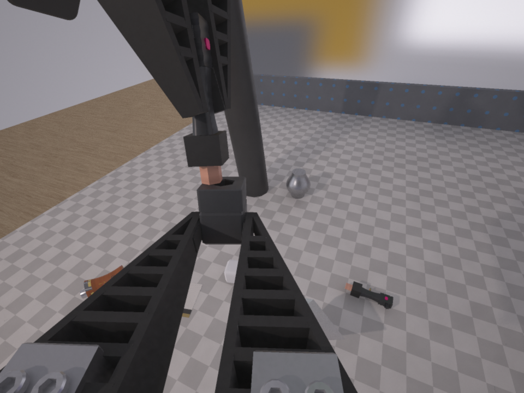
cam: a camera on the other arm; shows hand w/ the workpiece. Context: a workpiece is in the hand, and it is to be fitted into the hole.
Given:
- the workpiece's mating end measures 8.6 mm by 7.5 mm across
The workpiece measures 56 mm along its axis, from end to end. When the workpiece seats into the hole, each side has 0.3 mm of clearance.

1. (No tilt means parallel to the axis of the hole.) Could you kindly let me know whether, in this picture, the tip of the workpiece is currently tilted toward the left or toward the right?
The tip is tilted toward the right.

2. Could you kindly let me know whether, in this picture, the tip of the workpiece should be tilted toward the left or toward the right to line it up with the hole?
The tip should be tilted toward the left.

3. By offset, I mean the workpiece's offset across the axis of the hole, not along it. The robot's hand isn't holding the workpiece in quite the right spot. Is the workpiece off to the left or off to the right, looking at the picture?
It's off to the left.

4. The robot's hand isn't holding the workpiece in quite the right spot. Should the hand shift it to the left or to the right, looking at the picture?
It should shift it to the right.

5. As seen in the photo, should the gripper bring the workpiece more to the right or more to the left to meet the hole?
It should bring it more to the right.
